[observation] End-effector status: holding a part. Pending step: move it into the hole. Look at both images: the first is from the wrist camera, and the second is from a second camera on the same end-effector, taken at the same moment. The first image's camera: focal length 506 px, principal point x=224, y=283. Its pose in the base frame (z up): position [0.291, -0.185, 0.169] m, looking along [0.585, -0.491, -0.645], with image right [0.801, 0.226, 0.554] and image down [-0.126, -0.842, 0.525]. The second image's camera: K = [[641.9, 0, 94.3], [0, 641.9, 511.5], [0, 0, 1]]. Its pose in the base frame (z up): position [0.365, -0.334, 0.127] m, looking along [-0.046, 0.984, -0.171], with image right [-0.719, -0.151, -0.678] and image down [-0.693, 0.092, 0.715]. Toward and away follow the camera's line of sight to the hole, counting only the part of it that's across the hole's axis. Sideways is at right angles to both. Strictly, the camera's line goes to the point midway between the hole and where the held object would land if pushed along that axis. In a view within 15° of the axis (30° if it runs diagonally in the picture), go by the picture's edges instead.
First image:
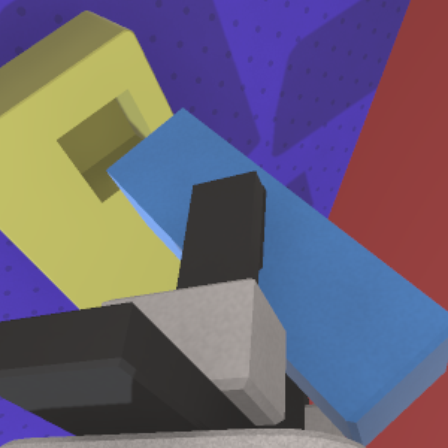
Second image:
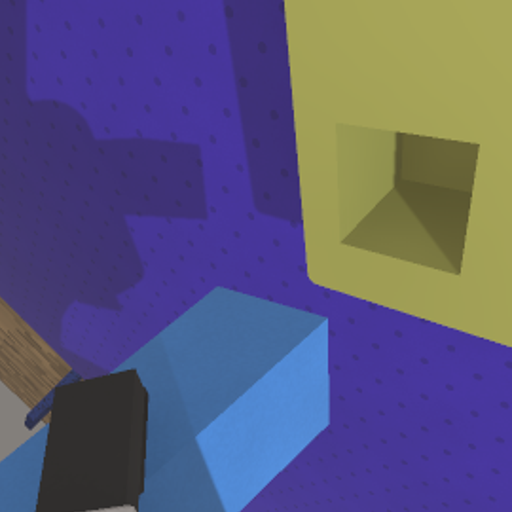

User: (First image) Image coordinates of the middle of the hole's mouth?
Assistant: x=114, y=148

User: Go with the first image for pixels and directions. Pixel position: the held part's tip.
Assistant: x=162, y=168

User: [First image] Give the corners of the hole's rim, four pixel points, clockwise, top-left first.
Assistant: x=56, y=140, x=127, y=88, x=164, y=156, x=101, y=203

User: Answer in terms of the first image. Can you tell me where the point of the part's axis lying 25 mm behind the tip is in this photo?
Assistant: x=221, y=223

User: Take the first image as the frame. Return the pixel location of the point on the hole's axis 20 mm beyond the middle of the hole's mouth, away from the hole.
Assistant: x=144, y=174

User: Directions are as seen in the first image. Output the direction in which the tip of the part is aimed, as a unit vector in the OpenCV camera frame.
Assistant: [-0.59, -0.61, 0.53]

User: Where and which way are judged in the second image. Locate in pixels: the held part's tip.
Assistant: x=277, y=352

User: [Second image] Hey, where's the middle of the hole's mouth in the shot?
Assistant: x=399, y=200

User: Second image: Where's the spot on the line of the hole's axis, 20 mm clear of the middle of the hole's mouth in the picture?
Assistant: x=331, y=272

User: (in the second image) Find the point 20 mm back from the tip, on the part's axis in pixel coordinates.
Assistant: x=204, y=417

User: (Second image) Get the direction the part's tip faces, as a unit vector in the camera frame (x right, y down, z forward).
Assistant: [0.72, -0.64, 0.29]

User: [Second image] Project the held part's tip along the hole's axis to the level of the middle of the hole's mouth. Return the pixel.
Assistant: x=388, y=233

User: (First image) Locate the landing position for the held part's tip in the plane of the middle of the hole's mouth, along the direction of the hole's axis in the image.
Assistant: x=106, y=124

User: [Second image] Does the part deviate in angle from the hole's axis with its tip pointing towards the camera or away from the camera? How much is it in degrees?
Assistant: Away, 7 deg

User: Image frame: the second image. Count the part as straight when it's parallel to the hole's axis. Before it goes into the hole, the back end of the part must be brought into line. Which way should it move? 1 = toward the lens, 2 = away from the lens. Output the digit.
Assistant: 2

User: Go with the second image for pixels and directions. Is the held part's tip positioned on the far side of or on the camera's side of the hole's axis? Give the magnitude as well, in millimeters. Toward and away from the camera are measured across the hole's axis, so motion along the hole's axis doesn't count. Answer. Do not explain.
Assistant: Far side, 7 mm

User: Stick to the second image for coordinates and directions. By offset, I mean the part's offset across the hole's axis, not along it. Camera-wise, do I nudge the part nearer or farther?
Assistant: nearer

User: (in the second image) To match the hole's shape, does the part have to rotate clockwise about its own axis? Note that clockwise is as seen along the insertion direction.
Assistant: Yes

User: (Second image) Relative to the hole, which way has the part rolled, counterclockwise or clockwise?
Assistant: Counterclockwise

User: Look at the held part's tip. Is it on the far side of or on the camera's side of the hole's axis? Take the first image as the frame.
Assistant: Camera's side

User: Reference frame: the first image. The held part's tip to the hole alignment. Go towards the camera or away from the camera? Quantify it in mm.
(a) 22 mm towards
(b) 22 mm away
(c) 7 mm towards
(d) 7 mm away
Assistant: d
